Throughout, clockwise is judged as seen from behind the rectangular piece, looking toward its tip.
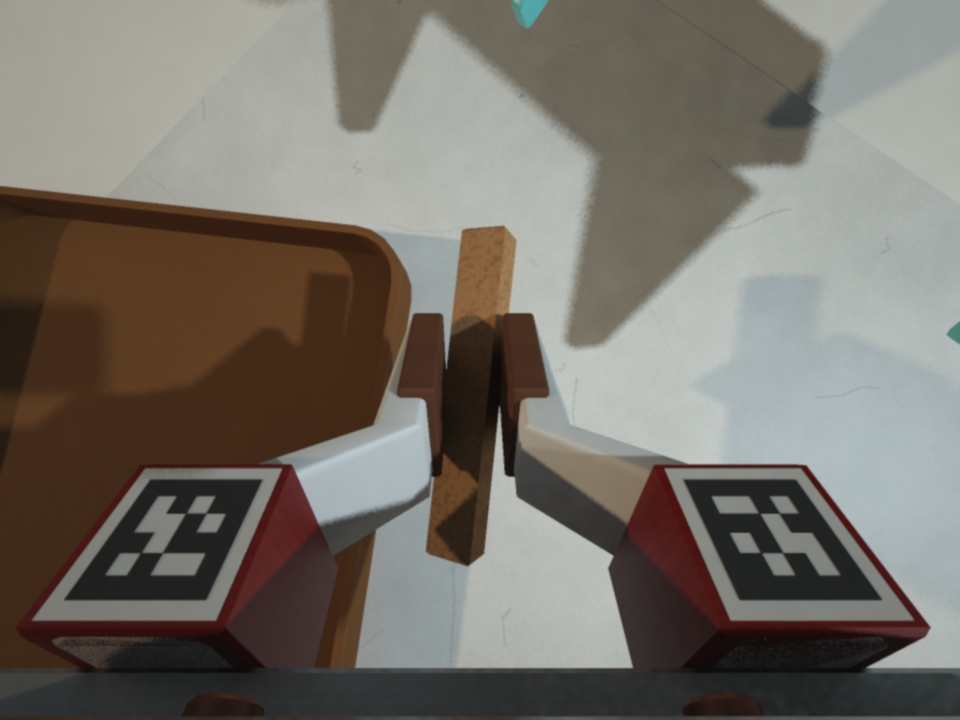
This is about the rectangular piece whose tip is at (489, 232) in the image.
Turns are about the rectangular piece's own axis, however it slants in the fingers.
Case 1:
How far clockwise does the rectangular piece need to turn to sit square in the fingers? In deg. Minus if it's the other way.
25
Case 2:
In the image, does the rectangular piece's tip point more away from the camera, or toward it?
away
